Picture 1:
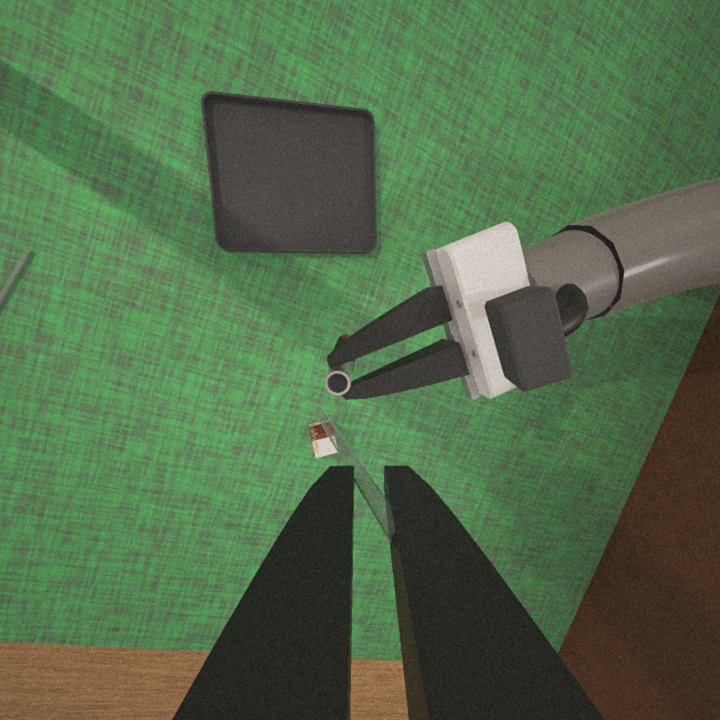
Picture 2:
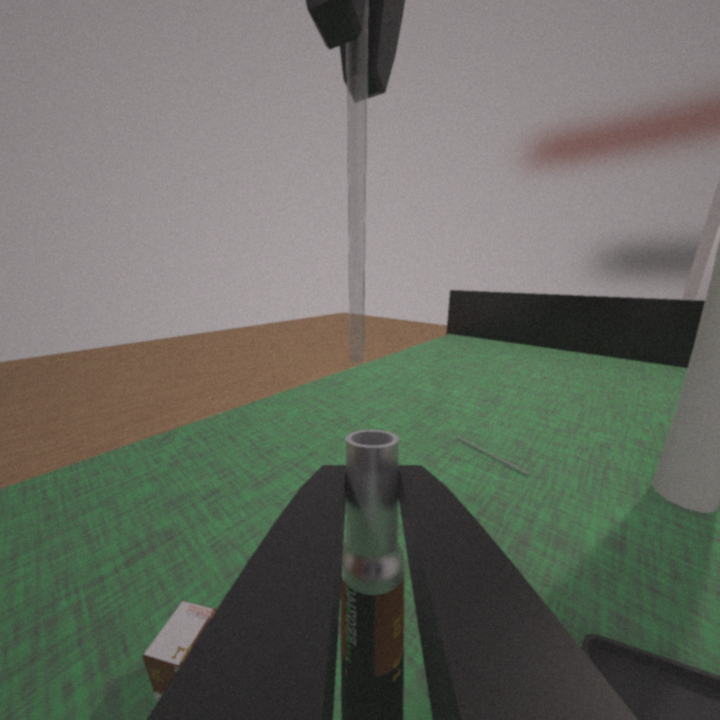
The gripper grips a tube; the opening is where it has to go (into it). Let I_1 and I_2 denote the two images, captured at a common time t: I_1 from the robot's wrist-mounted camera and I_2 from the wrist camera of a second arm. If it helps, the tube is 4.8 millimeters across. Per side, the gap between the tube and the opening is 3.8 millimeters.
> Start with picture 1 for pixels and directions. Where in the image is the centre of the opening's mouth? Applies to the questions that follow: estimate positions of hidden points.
(337, 383)

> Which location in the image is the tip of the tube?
(319, 411)

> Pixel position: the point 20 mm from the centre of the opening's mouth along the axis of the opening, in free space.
(335, 395)

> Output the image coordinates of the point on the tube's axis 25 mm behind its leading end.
(328, 426)

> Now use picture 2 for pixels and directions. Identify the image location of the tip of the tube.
(356, 360)

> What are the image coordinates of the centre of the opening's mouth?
(372, 437)

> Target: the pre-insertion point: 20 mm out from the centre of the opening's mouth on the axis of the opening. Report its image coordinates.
(372, 370)

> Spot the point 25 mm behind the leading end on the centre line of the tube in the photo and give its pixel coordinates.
(356, 282)

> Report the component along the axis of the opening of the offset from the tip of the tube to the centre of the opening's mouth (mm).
22.2 mm

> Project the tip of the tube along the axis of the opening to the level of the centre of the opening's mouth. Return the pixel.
(356, 426)

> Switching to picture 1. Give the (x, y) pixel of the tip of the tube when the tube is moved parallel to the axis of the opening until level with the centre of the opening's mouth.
(323, 396)

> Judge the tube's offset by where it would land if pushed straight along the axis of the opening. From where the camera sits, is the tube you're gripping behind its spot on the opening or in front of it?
Behind

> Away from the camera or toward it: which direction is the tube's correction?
Toward the camera.

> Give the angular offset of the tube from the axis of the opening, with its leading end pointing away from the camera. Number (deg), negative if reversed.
12

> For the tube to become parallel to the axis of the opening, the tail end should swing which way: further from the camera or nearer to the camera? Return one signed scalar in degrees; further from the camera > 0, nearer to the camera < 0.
12
